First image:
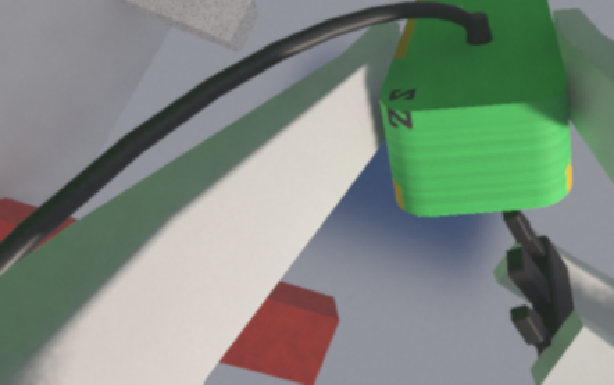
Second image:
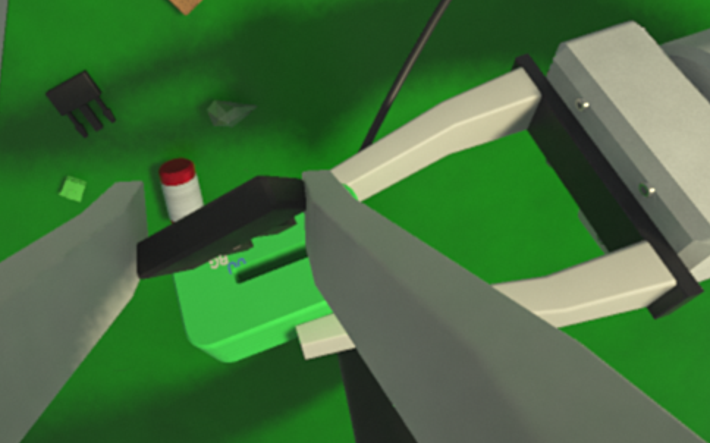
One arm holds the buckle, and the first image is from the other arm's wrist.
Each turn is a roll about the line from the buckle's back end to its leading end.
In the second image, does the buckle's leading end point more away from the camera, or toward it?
Away
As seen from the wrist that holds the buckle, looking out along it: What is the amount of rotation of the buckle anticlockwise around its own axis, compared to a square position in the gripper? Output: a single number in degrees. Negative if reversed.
22
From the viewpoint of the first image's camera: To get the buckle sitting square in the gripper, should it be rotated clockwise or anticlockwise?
Anticlockwise
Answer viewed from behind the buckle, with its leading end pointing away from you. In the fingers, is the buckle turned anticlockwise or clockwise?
Anticlockwise
